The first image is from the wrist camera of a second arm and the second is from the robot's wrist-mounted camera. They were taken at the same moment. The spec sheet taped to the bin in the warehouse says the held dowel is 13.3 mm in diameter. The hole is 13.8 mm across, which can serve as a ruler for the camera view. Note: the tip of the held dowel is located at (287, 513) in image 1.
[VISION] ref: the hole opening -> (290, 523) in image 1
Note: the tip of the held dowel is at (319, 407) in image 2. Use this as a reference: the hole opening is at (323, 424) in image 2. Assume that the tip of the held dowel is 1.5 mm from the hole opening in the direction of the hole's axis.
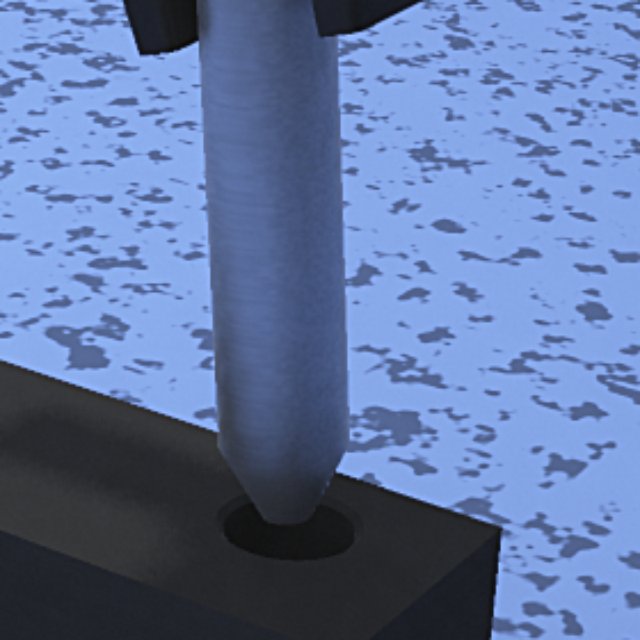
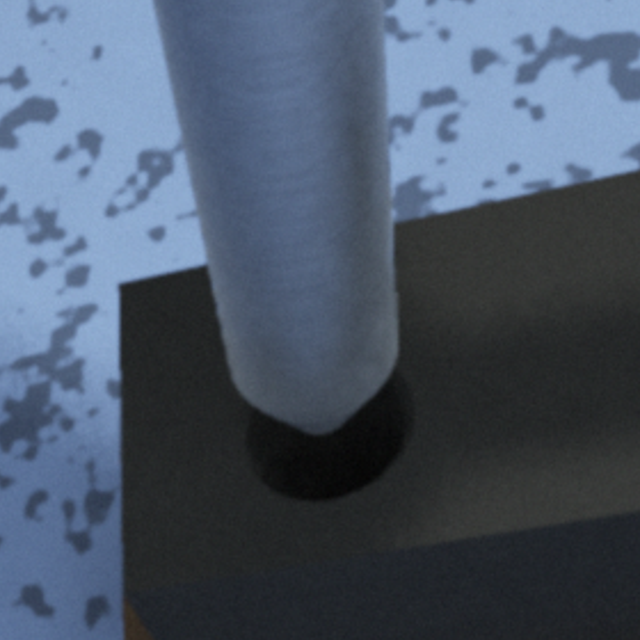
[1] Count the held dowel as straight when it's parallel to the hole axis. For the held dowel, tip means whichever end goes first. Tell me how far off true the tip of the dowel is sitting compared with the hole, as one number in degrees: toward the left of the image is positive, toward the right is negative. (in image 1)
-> -6°

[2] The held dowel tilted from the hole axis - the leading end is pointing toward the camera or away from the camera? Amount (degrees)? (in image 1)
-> toward, 3 degrees

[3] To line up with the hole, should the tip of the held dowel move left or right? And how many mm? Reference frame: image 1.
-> right, 0.4 mm

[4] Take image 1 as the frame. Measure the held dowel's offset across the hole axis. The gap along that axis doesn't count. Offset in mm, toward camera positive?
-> 0.7 mm

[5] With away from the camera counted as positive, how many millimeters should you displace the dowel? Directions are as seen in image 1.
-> 0.7 mm
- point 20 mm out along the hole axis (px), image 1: (301, 347)
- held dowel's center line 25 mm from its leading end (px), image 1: (277, 284)
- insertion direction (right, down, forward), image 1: [-0.06, 0.91, 0.41]
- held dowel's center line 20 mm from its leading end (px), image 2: (299, 246)
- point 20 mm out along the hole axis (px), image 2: (274, 274)
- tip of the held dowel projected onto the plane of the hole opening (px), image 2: (322, 417)
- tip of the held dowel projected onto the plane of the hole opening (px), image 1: (286, 526)
